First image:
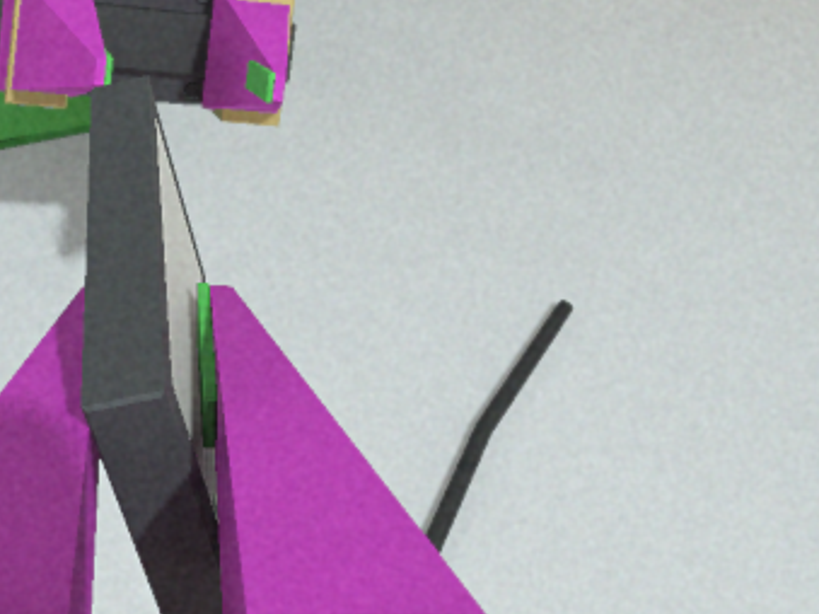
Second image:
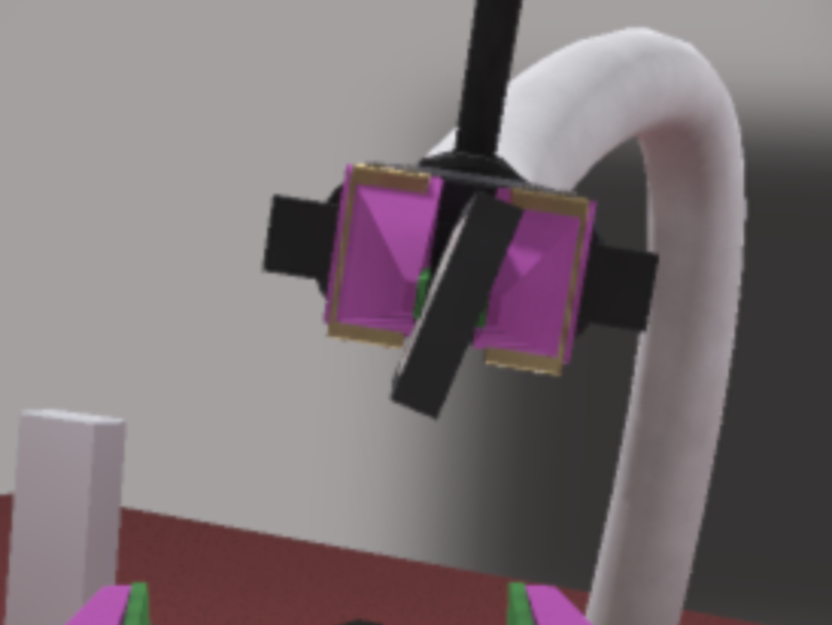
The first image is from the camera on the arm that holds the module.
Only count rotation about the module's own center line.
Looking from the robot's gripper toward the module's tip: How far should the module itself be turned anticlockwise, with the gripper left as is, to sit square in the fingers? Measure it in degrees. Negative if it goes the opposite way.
-14
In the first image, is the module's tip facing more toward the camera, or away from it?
away
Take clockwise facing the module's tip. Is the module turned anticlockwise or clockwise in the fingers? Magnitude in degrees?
14 degrees clockwise
